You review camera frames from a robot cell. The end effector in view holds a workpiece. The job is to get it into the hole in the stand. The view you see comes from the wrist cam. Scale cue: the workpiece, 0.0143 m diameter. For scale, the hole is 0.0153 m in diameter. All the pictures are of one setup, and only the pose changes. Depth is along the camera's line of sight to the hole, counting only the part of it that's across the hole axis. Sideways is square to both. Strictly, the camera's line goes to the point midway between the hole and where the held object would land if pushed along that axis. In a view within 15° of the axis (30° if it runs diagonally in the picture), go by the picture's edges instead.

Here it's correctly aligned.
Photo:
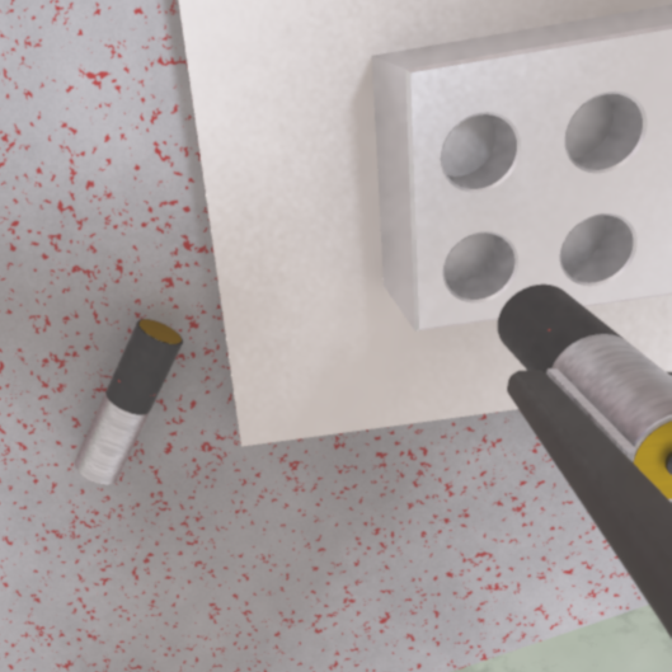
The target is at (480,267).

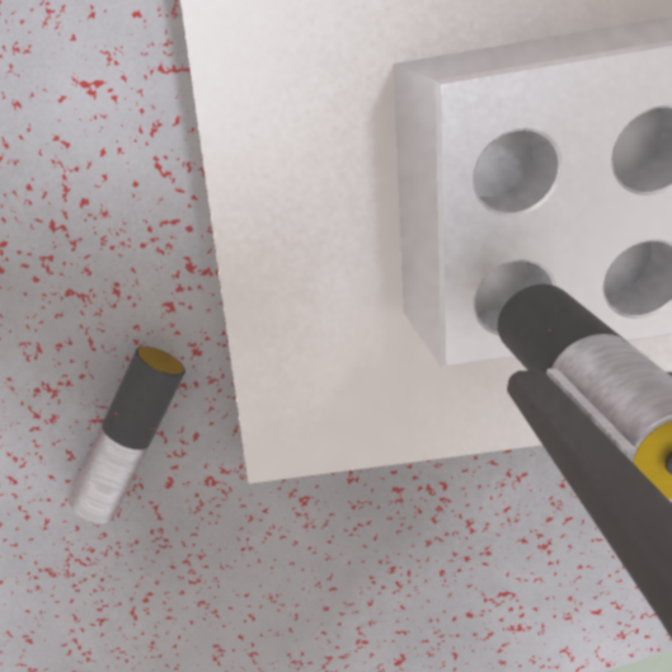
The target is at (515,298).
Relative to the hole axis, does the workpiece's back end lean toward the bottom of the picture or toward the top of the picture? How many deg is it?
0.0°

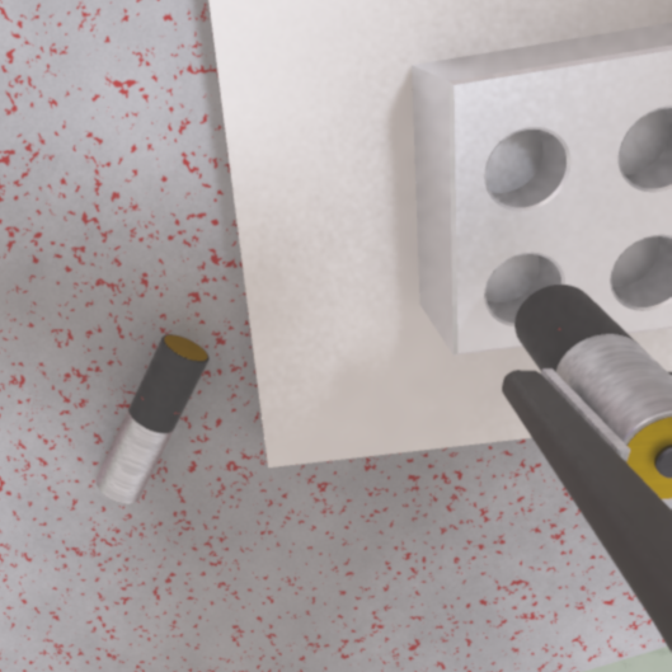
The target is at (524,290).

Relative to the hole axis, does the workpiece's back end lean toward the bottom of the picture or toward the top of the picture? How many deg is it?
0.0°

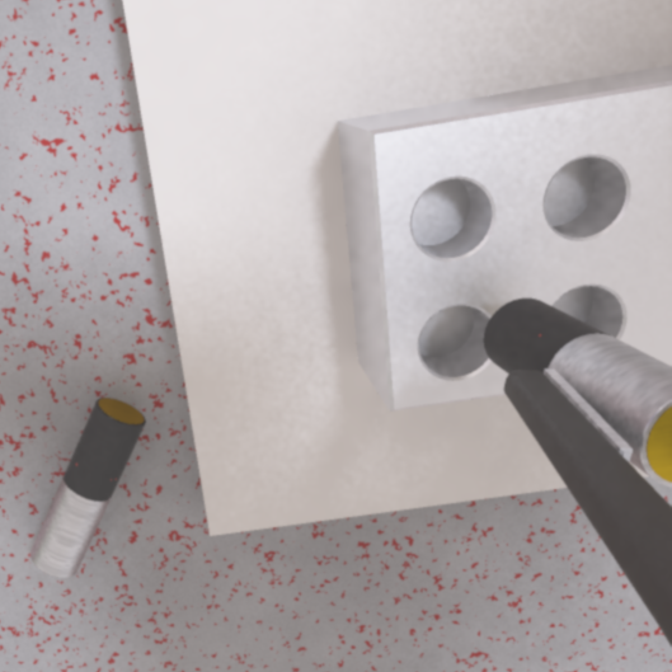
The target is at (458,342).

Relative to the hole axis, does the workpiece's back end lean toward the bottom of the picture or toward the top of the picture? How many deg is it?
1.1° up

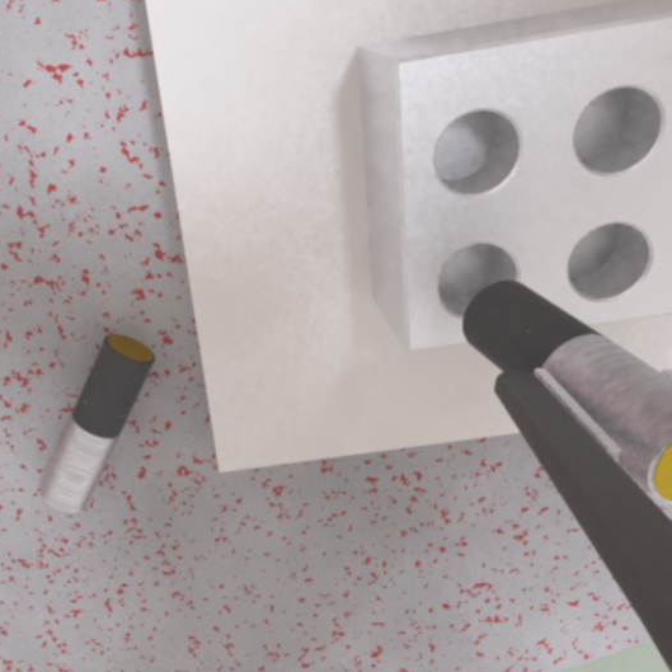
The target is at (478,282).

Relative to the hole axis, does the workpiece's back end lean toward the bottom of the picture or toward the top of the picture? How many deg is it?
2.2° down

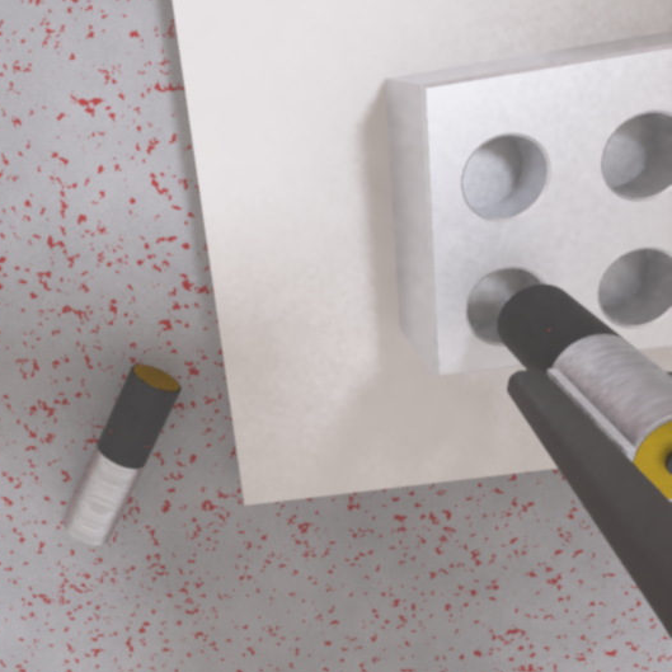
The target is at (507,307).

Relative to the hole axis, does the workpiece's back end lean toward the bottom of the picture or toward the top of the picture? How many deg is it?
4.1° down

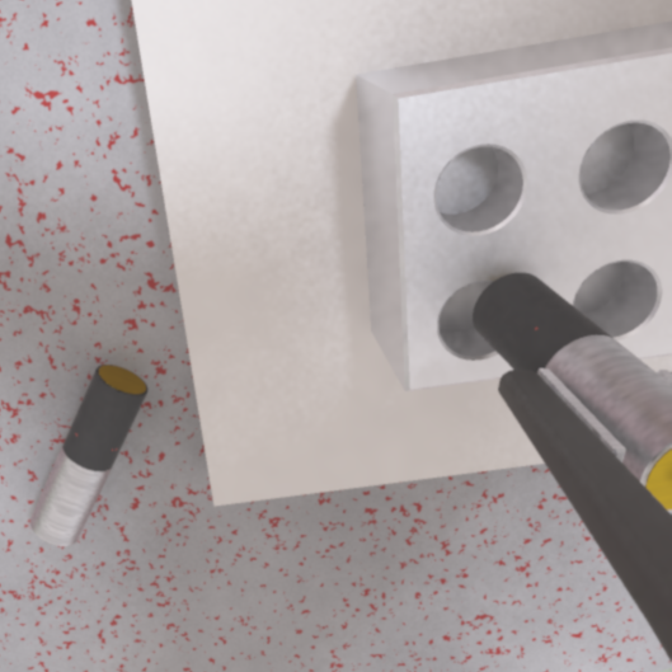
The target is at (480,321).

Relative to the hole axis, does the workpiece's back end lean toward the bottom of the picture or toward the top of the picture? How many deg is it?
6.0° down

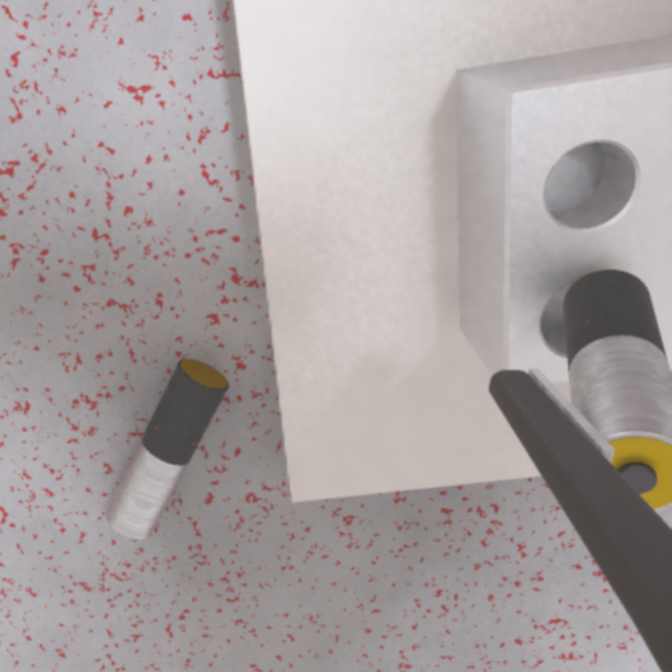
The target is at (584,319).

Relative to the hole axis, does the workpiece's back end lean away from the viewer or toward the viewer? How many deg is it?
8.2° toward
